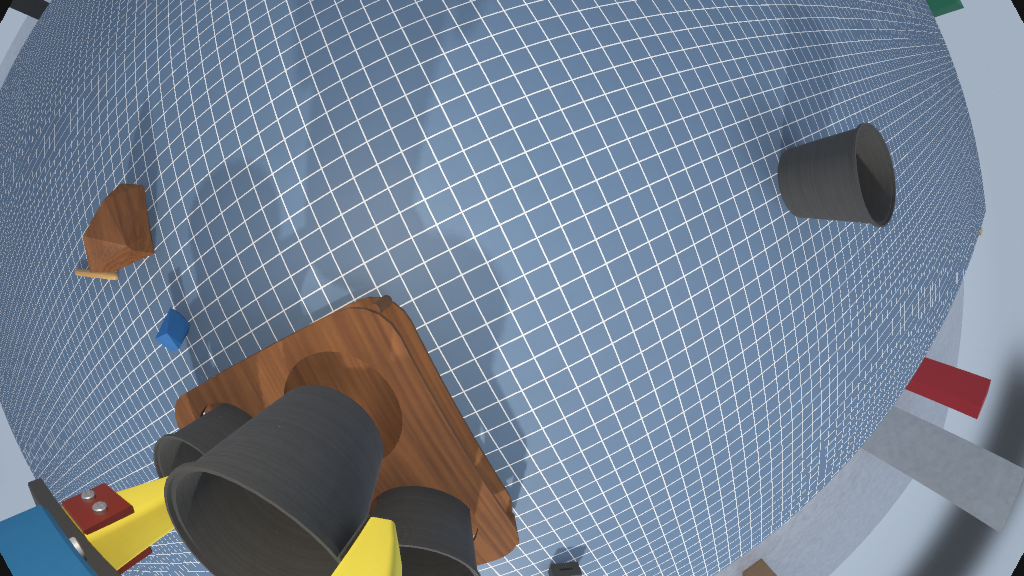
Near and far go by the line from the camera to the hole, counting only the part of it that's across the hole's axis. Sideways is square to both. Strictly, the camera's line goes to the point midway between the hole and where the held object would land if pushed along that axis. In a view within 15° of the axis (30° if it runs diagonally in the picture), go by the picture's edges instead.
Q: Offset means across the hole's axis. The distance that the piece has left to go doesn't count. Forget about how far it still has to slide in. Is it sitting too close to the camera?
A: No

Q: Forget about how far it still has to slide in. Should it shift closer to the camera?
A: Yes

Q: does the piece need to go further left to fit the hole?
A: yes

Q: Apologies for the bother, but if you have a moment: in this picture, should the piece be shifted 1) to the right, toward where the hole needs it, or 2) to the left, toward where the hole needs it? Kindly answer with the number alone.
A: 2

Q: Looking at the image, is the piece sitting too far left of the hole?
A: No
